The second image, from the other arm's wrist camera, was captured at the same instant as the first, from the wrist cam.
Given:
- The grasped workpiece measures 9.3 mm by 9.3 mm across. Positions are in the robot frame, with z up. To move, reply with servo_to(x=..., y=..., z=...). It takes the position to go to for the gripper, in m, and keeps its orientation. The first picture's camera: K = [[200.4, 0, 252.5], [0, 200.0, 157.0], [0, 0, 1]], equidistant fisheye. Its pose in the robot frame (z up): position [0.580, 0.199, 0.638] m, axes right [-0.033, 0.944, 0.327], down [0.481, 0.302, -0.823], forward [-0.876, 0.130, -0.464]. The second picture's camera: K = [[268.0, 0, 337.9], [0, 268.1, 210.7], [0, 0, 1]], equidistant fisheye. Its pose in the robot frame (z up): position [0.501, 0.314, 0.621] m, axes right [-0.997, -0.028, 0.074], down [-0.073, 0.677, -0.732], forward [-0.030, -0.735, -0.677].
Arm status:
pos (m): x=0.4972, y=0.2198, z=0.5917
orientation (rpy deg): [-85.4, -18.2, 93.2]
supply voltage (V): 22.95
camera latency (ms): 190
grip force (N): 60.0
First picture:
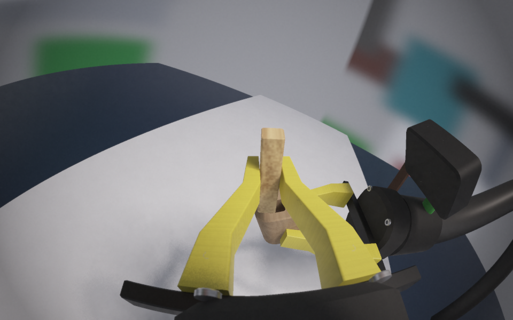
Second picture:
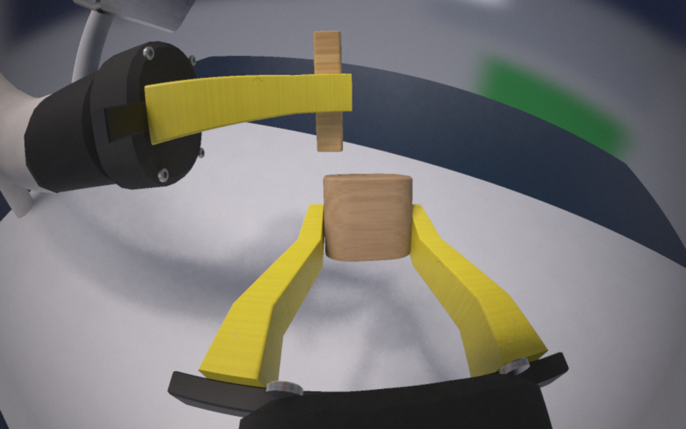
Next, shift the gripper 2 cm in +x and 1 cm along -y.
servo_to(x=0.5172, y=0.2098, z=0.5917)
